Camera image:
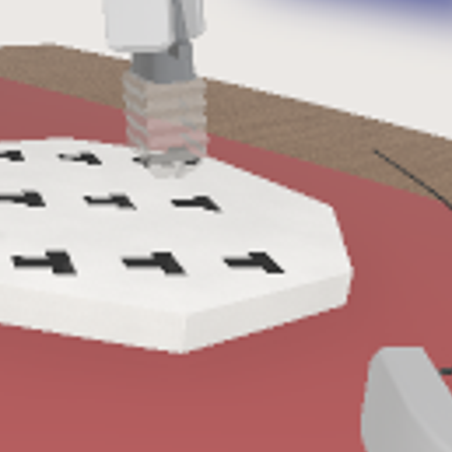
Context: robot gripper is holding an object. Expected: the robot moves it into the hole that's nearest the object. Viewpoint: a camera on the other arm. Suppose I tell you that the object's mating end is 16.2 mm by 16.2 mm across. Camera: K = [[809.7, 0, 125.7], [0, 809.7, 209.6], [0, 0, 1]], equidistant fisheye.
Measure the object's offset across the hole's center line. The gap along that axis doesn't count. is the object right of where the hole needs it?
yes
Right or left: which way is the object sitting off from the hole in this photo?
right
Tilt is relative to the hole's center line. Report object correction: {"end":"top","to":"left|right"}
{"end":"top","to":"right"}
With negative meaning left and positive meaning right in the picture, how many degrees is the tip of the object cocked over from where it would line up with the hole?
10°
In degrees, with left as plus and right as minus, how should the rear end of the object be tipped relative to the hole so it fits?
-10°
